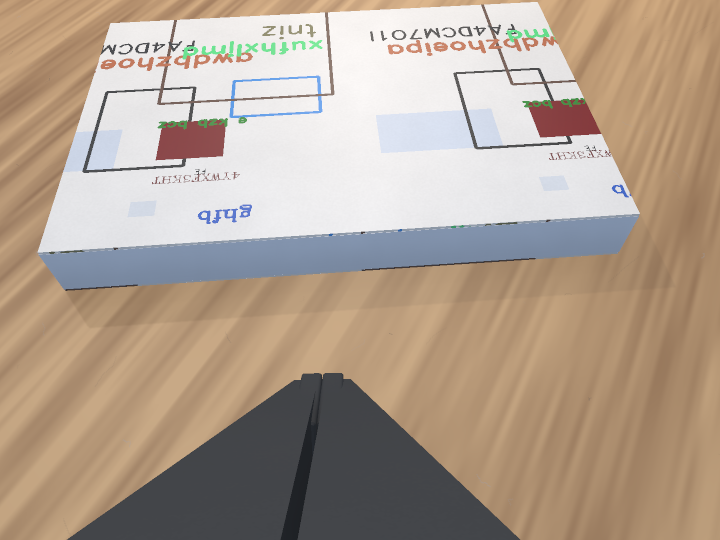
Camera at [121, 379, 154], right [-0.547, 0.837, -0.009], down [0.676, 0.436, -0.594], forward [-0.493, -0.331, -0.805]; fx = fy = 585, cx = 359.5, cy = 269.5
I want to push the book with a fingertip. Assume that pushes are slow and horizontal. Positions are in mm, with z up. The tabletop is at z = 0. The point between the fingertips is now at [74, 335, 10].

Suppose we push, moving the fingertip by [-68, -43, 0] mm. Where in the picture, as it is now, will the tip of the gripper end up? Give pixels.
[336, 181]

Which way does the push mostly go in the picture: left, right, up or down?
up

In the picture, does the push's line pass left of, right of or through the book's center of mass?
Through it

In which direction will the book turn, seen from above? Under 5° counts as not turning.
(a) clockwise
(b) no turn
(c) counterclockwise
b
